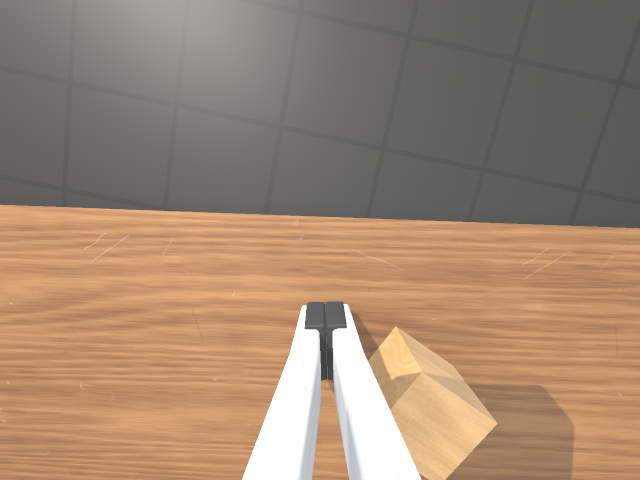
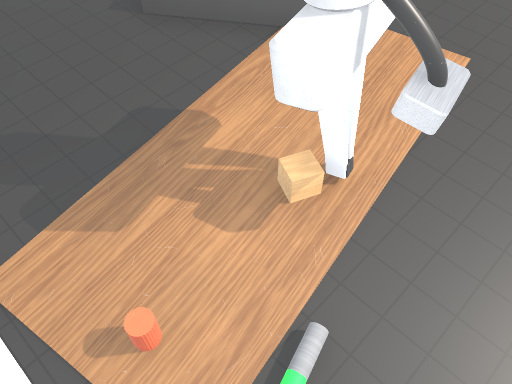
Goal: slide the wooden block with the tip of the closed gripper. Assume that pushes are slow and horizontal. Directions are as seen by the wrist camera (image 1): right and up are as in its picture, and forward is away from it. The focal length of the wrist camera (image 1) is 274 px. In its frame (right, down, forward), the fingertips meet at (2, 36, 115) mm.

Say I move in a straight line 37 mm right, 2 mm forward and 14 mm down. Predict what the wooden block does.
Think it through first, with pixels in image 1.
The push goes from (325, 326) to (412, 357).
In image 1, it goes mostly right.
The center of mass is at (415, 397). Projected to the push's height, it's at (408, 382).
The push's line passes above the center of mass.
Pushing right, above the center of mass, turns it clockwise.
Answer: It slides, and turns clockwise by about 30° (seen from above).
